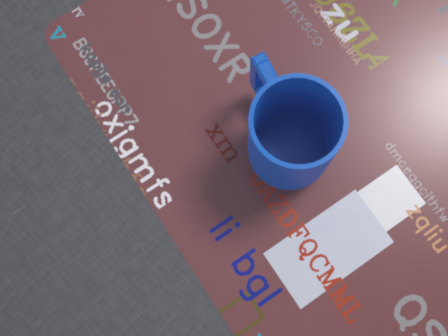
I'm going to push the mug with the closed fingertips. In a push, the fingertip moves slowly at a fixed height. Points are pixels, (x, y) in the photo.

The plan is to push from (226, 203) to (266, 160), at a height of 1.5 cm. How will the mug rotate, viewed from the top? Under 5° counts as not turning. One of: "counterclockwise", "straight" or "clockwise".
straight
